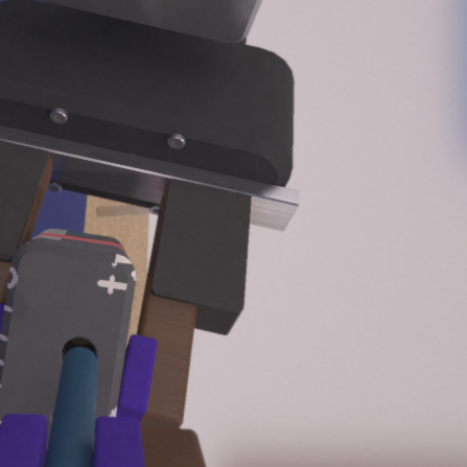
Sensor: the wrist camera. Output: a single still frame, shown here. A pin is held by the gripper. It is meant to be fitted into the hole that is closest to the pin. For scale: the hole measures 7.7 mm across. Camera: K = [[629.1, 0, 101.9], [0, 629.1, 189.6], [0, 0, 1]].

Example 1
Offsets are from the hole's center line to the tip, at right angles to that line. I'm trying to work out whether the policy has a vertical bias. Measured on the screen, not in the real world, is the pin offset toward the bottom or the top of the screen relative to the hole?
Top
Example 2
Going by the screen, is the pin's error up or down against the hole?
The error is up on the screen.
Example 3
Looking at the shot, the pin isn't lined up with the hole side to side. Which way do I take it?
Left
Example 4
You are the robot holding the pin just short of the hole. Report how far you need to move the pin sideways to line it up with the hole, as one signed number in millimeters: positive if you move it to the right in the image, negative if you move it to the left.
-0.6 mm
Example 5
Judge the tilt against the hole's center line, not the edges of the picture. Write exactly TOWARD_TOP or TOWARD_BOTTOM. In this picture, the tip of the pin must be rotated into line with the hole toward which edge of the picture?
TOWARD_BOTTOM
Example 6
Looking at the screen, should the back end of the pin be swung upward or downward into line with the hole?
upward
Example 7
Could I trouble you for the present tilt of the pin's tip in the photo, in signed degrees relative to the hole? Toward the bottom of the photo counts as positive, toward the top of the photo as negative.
-8°
